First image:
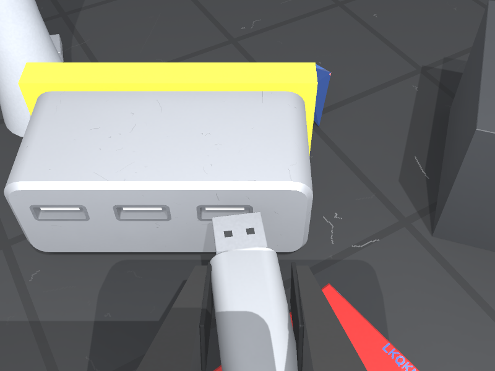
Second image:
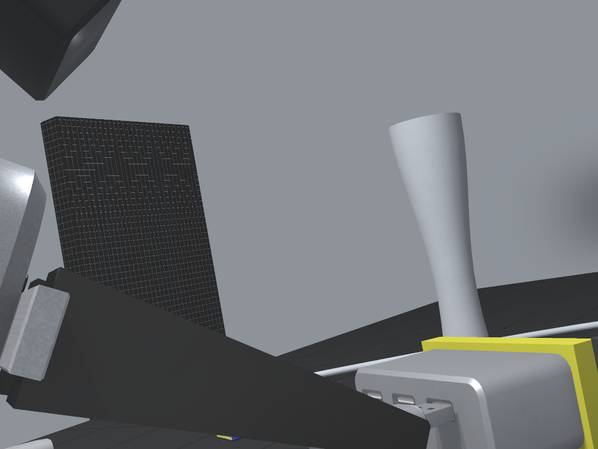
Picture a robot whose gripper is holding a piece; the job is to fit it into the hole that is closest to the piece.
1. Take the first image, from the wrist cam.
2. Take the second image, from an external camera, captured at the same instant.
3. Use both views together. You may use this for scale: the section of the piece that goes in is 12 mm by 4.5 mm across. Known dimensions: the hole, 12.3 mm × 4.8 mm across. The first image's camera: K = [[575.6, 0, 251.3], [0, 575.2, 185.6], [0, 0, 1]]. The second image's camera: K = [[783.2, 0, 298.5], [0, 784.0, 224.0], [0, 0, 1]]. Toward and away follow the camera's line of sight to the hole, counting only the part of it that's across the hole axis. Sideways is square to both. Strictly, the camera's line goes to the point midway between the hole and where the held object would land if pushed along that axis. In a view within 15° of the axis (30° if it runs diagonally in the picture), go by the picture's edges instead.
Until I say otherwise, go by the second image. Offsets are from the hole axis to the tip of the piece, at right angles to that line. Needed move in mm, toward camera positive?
-2.9 mm
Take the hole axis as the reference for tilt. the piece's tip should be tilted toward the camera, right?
yes
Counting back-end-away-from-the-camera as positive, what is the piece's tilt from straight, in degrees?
-9 degrees
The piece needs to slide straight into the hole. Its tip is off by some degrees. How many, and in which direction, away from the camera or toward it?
9 degrees, away from the camera.
